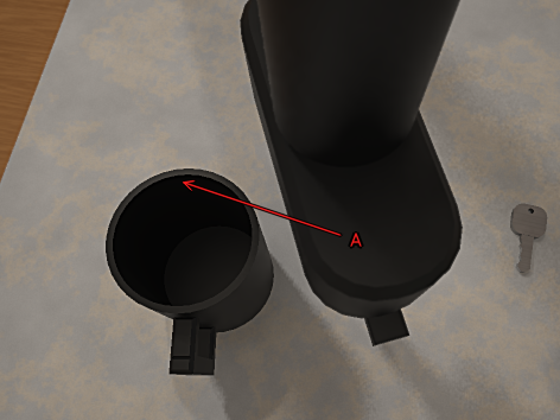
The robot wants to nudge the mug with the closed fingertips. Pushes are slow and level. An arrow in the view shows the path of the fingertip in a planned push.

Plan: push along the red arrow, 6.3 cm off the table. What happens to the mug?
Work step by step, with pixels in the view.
The push goes from (340, 235) to (183, 182).
In the view, it goes mostly left.
The center of mass is at (204, 272). Projected to the push's height, it's at (190, 257).
The push's line passes above the center of mass.
Pushing left, above the center of mass, turns it counterclockwise.
Answer: It slides, and turns counterclockwise by about 35° (seen from above).
